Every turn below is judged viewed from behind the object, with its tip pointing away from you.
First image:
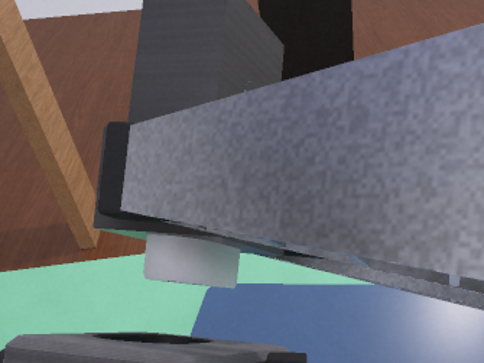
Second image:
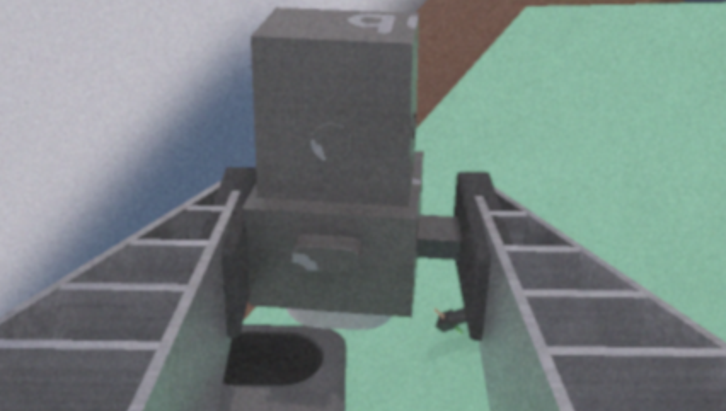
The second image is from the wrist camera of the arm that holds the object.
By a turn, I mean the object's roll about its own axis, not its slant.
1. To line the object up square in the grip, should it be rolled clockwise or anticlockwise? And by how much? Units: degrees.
anticlockwise, 6°
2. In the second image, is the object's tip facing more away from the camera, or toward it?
away
